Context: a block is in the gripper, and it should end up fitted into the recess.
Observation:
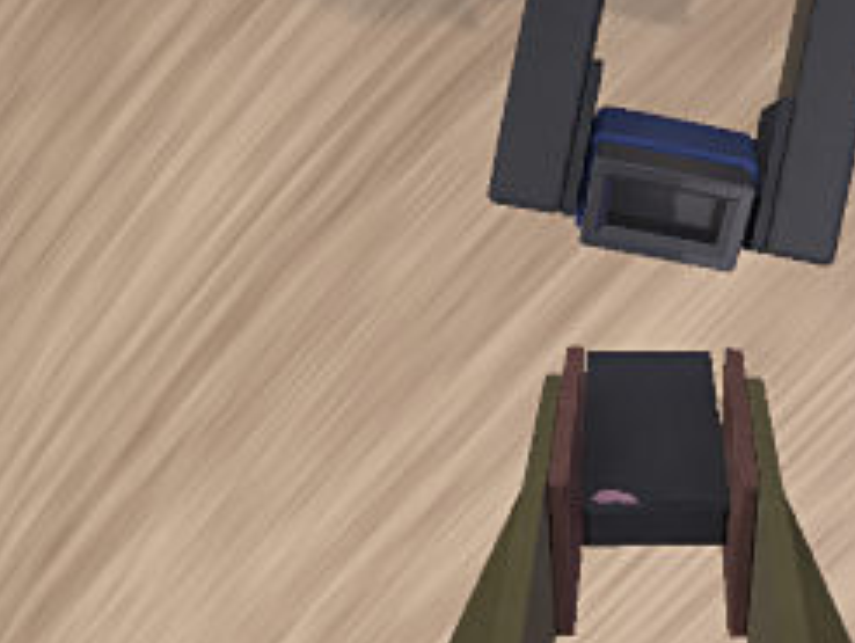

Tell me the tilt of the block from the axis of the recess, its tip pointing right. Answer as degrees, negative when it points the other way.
-2
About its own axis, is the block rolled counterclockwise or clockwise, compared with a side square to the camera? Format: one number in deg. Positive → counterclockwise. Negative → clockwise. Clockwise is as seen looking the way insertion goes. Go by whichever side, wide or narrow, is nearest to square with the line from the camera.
-3
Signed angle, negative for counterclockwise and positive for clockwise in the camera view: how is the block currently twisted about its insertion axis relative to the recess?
-11°
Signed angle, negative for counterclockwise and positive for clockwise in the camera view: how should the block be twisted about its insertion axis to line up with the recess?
11°
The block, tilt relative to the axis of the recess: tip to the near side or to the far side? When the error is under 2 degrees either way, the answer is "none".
none
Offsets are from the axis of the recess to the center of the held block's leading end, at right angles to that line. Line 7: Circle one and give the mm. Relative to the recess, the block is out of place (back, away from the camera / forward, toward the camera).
Back, away from the camera, 11.4 mm
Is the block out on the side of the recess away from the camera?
Yes
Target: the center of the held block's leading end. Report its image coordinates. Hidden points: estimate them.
[648, 368]
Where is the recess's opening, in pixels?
[666, 217]
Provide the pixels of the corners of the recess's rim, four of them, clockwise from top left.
[614, 183], [728, 206], [716, 249], [605, 228]
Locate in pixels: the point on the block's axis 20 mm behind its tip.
[652, 447]
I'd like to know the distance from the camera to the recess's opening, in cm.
18.3 cm
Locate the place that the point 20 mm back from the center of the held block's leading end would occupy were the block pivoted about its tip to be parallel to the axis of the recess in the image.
[645, 446]
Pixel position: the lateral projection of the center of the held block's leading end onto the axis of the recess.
[665, 299]
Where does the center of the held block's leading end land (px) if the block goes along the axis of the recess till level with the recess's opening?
[652, 278]
